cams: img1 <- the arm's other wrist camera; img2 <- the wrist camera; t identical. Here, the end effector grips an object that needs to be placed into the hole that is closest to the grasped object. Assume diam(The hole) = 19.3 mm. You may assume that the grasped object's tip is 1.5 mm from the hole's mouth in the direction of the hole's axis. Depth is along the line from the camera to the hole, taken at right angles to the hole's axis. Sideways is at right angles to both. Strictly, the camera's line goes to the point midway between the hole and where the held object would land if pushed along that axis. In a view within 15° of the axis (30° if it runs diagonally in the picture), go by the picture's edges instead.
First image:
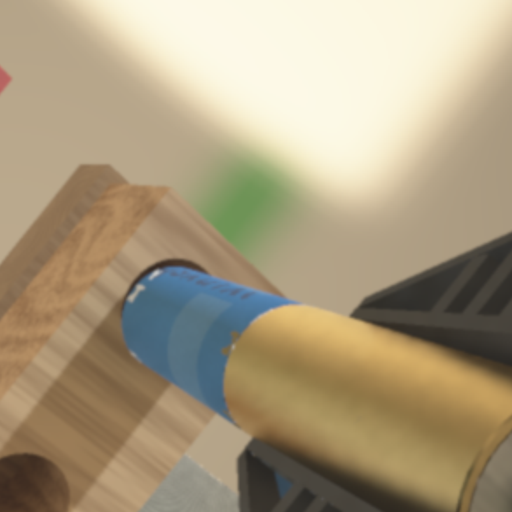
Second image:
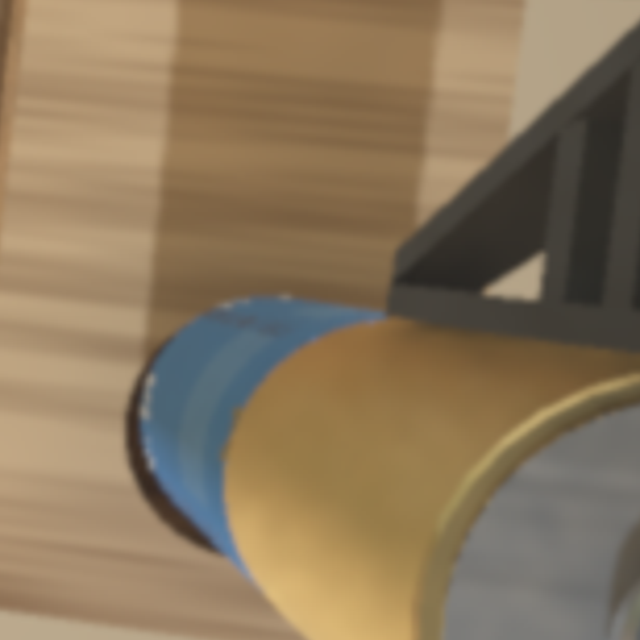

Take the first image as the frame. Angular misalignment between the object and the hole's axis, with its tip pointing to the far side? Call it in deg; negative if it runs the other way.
0.1
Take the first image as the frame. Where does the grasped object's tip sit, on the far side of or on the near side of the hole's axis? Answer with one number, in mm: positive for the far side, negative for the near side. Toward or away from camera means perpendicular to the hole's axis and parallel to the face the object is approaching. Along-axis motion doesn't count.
-1
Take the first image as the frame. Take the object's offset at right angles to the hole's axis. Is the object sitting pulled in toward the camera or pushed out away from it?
Pulled in toward the camera, 1 mm.
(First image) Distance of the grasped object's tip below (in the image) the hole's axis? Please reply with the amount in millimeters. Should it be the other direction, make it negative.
1
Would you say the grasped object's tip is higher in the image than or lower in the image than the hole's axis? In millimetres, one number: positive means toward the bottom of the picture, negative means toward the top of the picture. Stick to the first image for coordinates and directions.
1
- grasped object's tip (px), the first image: (169, 318)
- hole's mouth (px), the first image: (171, 312)
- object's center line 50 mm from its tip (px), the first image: (401, 428)
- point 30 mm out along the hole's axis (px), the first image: (278, 360)
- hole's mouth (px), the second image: (256, 434)
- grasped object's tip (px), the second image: (268, 419)
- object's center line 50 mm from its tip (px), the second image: (531, 556)
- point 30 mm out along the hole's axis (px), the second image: (369, 501)
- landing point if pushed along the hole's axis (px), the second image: (263, 417)
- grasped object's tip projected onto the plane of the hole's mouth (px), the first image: (165, 316)
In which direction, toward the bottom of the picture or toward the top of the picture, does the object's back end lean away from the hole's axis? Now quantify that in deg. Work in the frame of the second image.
up, 0.1°
